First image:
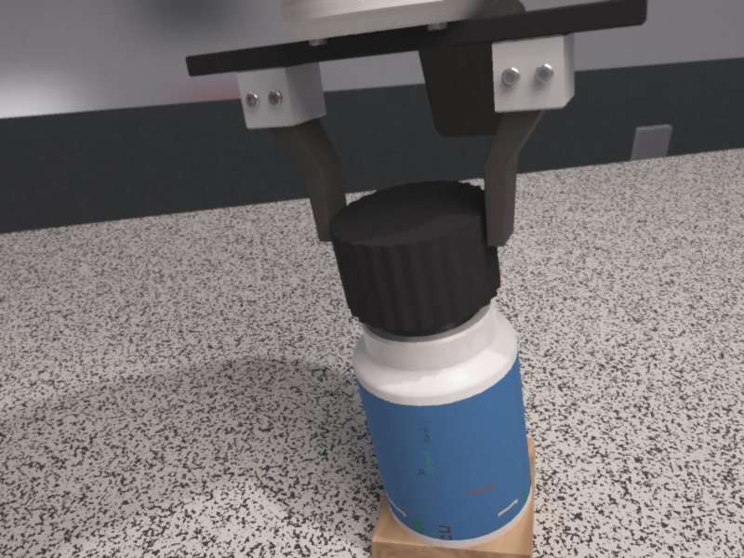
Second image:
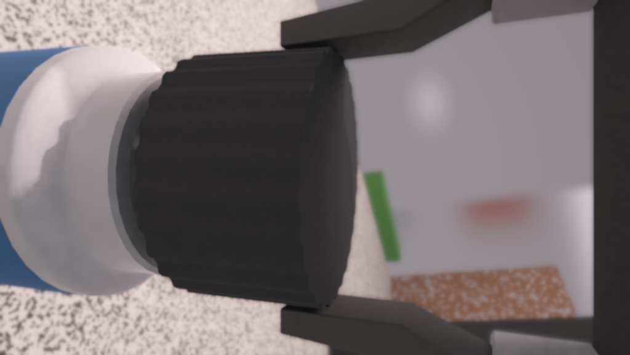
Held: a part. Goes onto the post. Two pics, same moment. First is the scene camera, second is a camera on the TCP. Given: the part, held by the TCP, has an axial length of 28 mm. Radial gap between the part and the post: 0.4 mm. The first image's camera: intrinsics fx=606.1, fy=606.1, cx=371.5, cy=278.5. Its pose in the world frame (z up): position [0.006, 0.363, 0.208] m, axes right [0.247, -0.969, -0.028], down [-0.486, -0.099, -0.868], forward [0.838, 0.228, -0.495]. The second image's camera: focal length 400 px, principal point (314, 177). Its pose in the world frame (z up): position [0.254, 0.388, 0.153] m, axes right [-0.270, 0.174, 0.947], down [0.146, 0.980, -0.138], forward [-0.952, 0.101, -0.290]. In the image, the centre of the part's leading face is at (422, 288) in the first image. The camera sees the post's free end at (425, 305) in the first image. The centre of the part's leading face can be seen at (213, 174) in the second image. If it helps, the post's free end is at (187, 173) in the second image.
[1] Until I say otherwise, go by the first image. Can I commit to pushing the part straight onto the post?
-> Yes. It's lined up and straight, so guide it straight on.
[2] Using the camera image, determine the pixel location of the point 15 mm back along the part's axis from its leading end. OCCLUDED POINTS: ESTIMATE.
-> (415, 247)
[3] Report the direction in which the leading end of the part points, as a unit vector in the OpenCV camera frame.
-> [0.19, 0.87, 0.45]
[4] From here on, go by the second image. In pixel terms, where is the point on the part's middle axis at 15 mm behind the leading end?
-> (277, 176)
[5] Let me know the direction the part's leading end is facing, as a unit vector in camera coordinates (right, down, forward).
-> [-0.96, -0.03, 0.27]
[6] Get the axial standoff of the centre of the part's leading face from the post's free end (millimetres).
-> 6.6
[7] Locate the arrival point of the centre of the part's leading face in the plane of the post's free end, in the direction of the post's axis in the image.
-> (187, 173)
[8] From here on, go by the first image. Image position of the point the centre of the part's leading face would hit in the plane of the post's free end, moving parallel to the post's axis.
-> (425, 305)
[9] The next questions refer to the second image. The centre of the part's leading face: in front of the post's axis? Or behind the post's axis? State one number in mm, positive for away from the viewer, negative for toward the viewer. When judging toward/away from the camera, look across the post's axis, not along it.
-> 0.1
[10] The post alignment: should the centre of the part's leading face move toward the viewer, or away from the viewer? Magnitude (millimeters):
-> 0.1 mm toward
